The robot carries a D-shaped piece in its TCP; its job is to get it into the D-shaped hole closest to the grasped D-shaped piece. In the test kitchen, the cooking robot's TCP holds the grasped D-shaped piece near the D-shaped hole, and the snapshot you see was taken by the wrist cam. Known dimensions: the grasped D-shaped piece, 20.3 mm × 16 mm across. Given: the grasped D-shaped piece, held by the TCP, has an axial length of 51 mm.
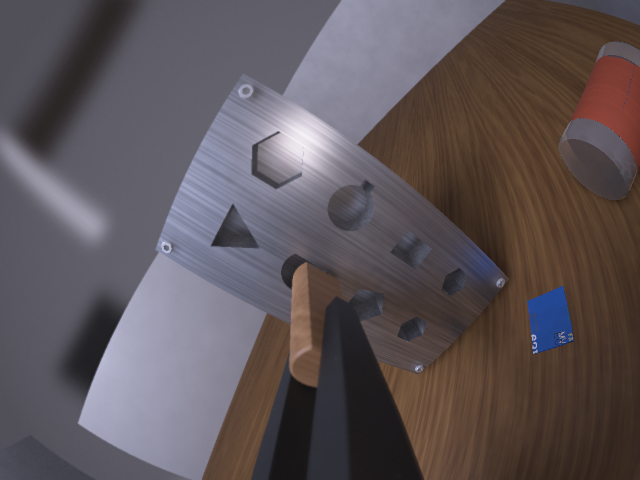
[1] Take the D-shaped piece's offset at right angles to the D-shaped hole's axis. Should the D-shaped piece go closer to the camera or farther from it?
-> Closer
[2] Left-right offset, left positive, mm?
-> -4.6 mm
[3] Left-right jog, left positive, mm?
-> 4.6 mm
